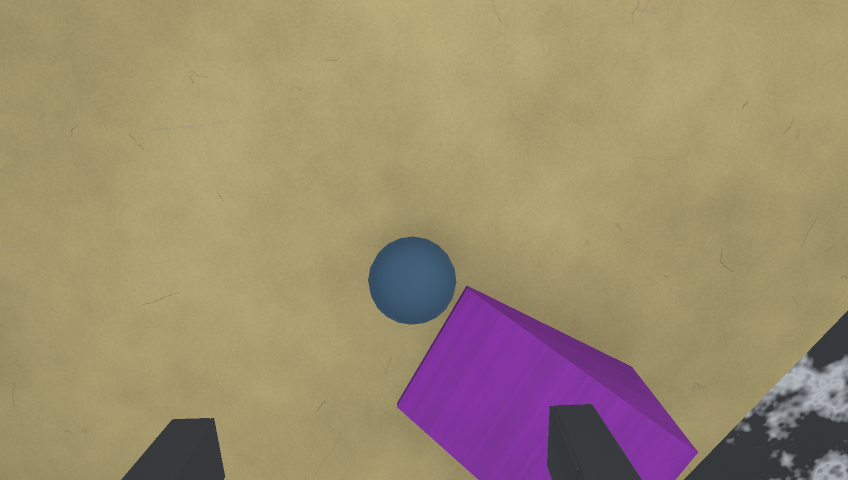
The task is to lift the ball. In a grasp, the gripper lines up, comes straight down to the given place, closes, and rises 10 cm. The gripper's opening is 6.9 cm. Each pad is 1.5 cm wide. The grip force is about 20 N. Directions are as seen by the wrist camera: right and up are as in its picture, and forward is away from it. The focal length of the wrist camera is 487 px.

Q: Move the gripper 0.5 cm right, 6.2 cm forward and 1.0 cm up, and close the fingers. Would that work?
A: No

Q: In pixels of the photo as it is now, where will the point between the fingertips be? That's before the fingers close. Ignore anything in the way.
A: [414, 334]

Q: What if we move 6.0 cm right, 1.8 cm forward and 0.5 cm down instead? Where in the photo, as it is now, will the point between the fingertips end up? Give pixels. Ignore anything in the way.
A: [630, 430]

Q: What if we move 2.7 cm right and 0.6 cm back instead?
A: [520, 454]

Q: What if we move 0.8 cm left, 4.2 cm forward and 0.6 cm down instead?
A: [368, 403]

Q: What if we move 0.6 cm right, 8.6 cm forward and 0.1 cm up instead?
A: [416, 347]
